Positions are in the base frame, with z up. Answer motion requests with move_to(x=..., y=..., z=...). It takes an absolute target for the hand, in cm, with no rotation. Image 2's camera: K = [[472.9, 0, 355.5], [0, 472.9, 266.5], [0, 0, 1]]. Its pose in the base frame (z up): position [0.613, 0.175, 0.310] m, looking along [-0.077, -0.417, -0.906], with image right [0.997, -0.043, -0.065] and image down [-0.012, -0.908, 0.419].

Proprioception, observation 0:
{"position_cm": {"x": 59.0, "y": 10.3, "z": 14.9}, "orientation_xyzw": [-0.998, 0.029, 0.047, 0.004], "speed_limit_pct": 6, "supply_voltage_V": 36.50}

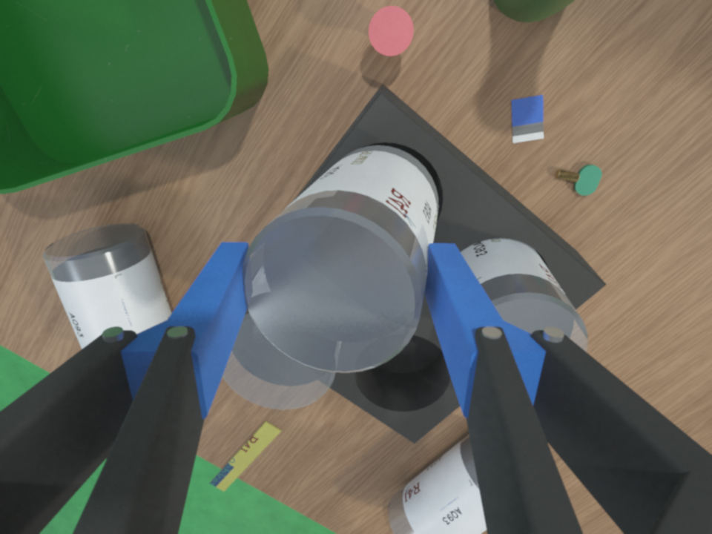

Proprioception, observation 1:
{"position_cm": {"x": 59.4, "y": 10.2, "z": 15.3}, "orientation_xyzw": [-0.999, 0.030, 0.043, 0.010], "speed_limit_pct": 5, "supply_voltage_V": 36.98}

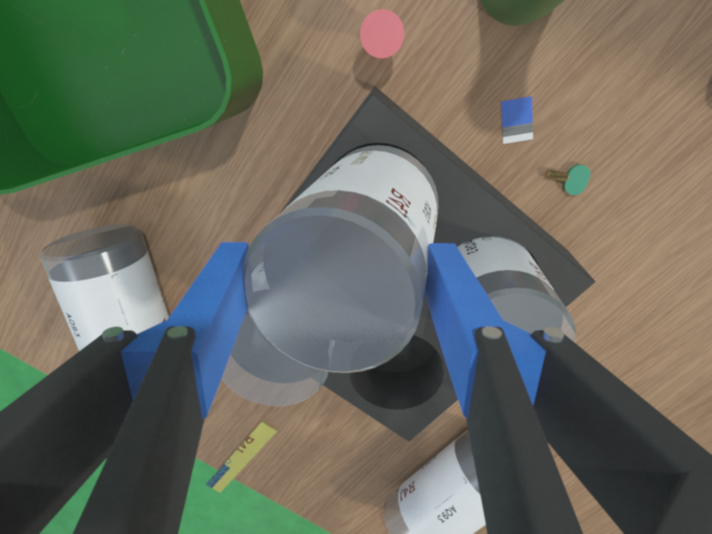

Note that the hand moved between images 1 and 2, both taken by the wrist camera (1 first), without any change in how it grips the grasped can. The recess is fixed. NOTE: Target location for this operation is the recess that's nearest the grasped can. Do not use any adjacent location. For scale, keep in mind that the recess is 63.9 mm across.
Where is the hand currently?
{"x": 59.4, "y": 10.2, "z": 15.3}
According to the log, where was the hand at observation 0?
{"x": 59.0, "y": 10.3, "z": 14.9}
